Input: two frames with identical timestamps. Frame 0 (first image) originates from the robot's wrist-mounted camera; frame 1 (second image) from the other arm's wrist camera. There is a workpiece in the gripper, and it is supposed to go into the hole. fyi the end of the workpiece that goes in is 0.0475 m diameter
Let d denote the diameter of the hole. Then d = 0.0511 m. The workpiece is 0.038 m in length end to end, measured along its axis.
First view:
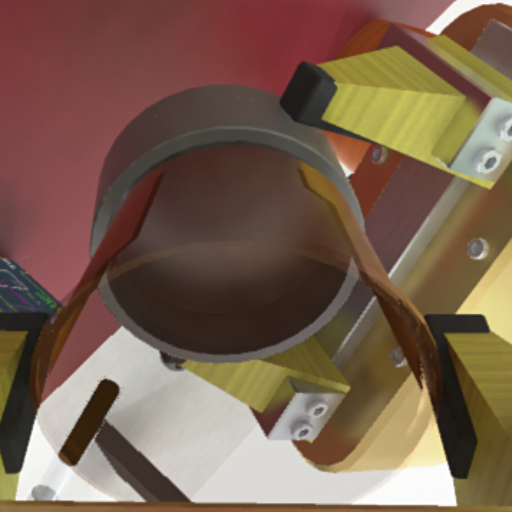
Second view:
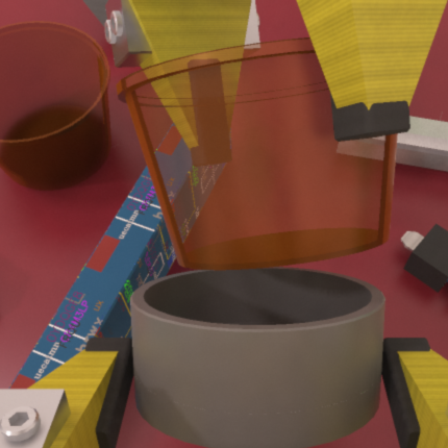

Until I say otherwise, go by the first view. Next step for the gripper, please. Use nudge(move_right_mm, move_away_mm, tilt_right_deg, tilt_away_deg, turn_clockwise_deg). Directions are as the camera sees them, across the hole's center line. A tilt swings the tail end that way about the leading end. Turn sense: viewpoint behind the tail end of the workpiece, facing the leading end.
nudge(-1.2, 5.9, 5, -5, 0)
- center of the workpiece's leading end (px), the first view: (234, 255)
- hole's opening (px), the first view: (228, 256)
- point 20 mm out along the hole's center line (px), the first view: (237, 313)
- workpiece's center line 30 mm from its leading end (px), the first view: (234, 368)
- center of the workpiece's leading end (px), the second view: (282, 247)
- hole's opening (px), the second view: (257, 291)
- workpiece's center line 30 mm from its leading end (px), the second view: (266, 112)
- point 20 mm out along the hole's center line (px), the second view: (257, 202)
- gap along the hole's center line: 9.5 mm
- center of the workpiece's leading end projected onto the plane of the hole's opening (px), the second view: (281, 288)
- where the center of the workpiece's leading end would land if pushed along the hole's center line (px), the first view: (230, 231)
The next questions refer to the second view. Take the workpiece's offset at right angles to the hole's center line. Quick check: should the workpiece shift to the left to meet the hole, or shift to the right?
It should shift to the left.
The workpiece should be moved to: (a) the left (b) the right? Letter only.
a
